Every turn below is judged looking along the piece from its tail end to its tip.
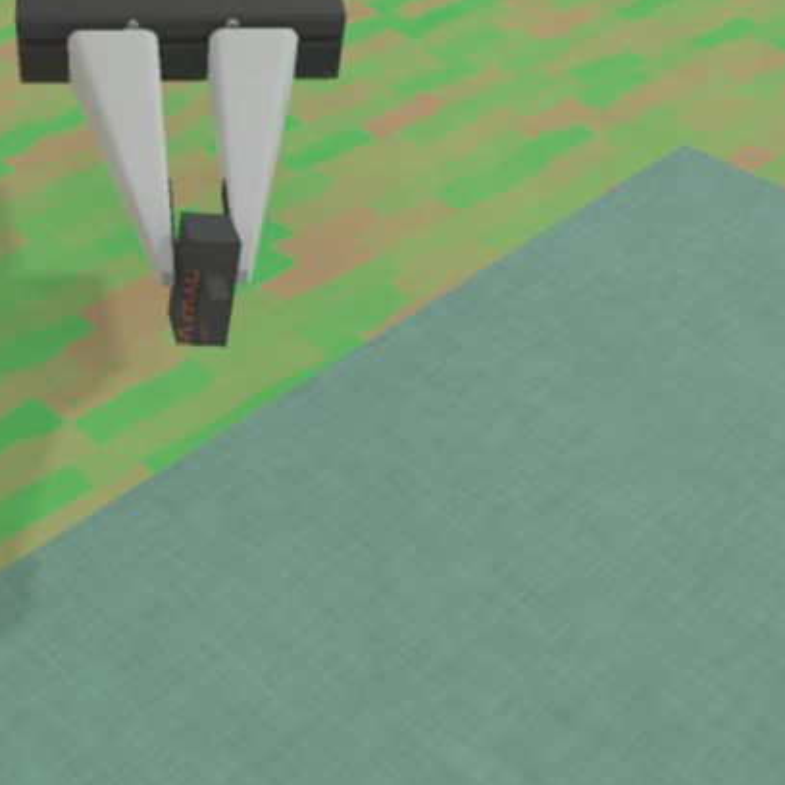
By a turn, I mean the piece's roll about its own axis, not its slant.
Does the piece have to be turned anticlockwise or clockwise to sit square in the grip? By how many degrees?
6.7 deg clockwise
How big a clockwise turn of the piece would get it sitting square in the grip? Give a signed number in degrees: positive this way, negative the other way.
6.7
